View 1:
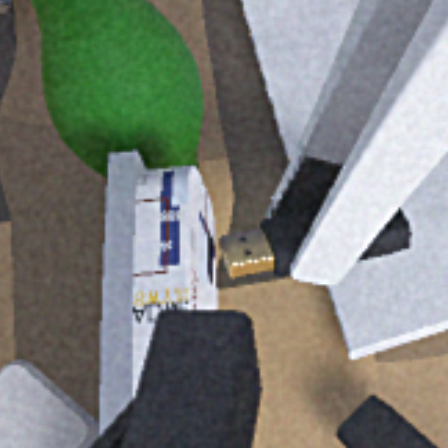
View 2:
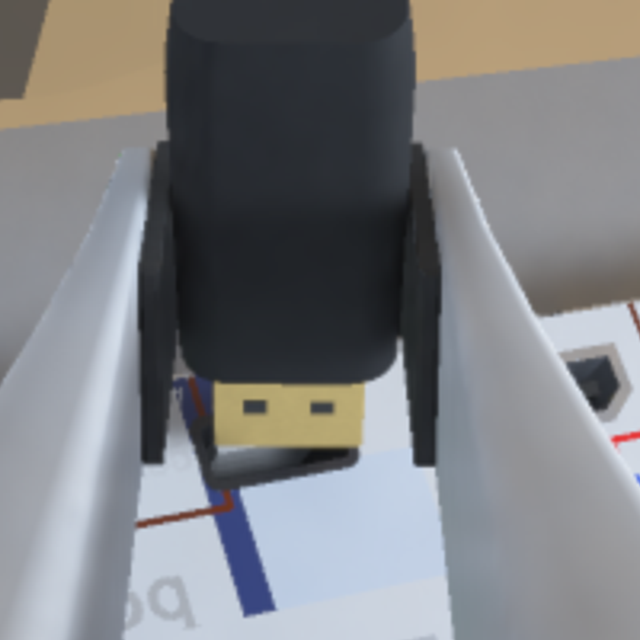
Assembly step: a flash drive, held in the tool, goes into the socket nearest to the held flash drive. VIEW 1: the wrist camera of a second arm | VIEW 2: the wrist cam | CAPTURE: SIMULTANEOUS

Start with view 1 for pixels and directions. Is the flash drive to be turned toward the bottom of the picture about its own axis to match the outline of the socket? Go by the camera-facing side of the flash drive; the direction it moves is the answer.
Yes

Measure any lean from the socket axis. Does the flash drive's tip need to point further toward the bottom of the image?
No

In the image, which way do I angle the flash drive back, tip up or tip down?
Tip up

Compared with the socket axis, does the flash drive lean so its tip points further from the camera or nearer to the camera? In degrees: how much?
Nearer, 19 deg

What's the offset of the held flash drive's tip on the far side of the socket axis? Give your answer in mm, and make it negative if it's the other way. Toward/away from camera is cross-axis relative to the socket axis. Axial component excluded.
0.0
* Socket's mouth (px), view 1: (210, 258)
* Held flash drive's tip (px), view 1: (224, 256)
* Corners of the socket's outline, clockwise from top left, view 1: (208, 232), (212, 241), (212, 283), (208, 275)
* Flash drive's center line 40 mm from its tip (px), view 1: (368, 228)
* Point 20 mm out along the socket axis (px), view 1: (286, 250)
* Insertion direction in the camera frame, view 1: [-0.99, 0.10, -0.07]
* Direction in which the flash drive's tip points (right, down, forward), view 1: [-0.90, 0.18, -0.39]
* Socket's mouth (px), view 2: (275, 442)
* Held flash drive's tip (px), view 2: (288, 425)
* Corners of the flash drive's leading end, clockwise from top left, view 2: (216, 402), (361, 402), (362, 448), (214, 447)
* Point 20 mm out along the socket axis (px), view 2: (354, 338)
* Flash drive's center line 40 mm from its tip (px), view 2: (289, 90)
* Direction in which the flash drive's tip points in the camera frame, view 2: [0.01, 0.65, 0.76]
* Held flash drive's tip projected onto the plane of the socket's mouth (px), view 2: (275, 442)
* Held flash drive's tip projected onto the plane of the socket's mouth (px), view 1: (210, 258)

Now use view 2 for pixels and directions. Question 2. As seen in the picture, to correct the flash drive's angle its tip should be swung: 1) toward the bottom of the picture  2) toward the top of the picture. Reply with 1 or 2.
2
